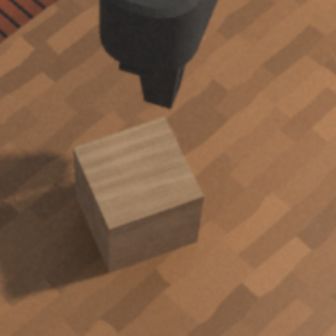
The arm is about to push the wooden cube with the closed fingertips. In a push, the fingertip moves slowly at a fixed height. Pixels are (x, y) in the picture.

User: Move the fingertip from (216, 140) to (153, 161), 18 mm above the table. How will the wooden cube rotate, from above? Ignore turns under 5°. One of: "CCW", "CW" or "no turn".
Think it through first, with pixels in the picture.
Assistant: In the picture, it goes mostly left.
The center of mass is at (136, 195). Projected to the push's height, it's at (136, 205).
The push's line passes above the center of mass.
Pushing left, above the center of mass, turns it counterclockwise.
Answer: CCW
